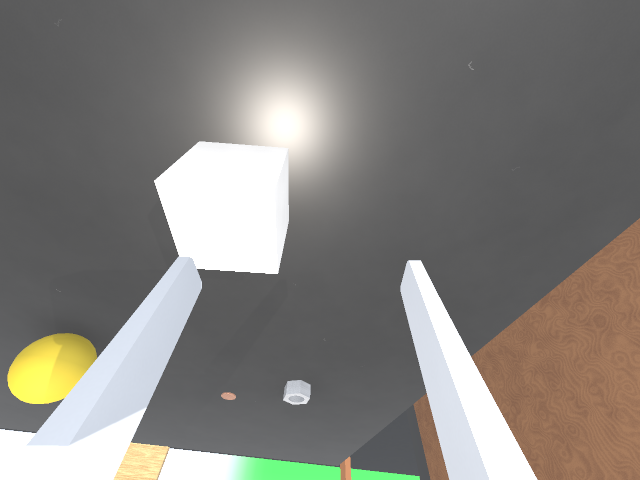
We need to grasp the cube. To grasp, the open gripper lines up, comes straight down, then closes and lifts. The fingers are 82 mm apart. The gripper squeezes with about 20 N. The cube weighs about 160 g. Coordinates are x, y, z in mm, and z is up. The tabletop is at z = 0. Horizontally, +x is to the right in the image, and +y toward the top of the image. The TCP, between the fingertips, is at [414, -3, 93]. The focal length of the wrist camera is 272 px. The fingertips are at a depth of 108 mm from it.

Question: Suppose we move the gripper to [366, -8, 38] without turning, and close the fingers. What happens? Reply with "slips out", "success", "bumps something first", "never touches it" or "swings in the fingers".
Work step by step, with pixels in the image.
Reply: Open fingertips: [152, 207] and [295, 208]
Their height above the table: 38 mm
Way in: clear.
The fingers overlap it by 18 mm from their tips.
Width at the pads: 56 mm
Once gripped, the pads press on it head-on.
Weight: about 160 g
Center of mass: [237, 205], 5 mm horizontally from the middle of where it's gripped
The pads can hold that.
Answer: success

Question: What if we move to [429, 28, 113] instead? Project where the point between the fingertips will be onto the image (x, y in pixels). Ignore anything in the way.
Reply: [343, 243]

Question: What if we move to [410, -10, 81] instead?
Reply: [294, 264]

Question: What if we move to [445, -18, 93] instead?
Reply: [372, 299]
